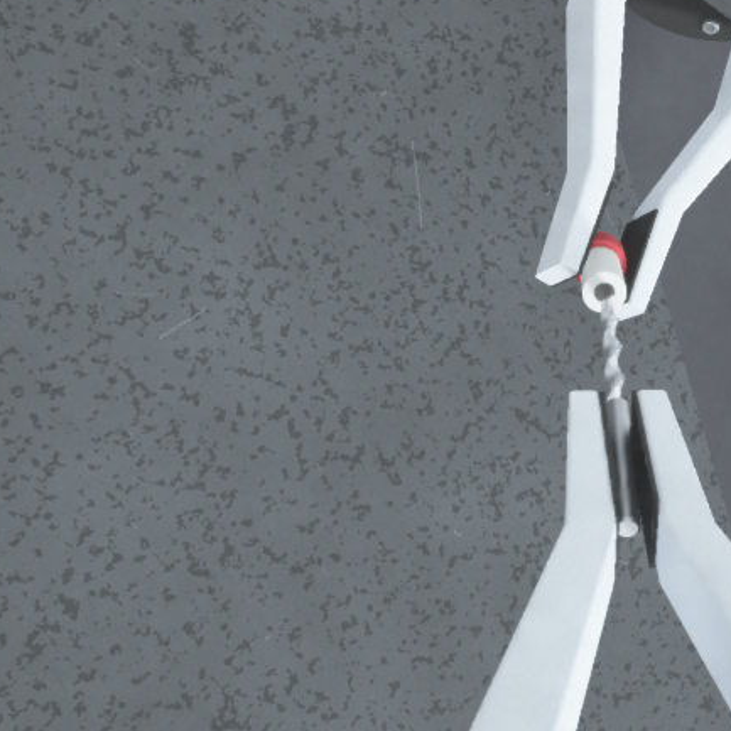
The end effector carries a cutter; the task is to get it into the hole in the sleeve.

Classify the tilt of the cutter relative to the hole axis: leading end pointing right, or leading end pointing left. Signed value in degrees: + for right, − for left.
3.1

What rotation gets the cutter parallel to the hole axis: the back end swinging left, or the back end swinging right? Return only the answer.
right

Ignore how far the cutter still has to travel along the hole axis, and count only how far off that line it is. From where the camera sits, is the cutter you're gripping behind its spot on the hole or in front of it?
Behind

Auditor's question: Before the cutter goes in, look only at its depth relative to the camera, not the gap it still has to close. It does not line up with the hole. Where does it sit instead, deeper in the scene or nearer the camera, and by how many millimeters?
Deeper in the scene, 1.1 mm

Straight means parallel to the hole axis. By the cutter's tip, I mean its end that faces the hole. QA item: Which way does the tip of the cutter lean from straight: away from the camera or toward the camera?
The tip leans 9.3° toward the camera.

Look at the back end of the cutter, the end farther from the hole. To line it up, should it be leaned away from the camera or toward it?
Toward it
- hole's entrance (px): (604, 292)
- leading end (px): (608, 300)
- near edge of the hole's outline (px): (602, 282)
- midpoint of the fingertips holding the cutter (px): (616, 421)
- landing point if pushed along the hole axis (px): (607, 297)
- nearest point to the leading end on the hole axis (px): (605, 296)
